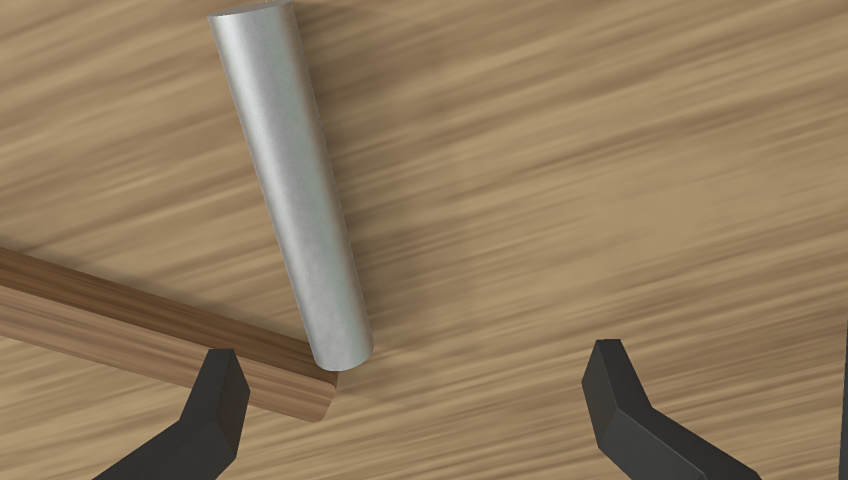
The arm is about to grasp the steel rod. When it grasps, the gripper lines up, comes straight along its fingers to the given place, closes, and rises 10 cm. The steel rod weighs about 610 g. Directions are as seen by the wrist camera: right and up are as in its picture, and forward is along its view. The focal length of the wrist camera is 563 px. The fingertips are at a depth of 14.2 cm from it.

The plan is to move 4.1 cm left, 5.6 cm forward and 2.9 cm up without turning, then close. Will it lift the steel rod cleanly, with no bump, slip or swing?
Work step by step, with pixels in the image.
Open fingertips: (177, 251) and (425, 246)
Their height above the table: 3.3 cm
Way in: clear.
Between the pads: nothing. They close 0.5 cm short of it.
Answer: No
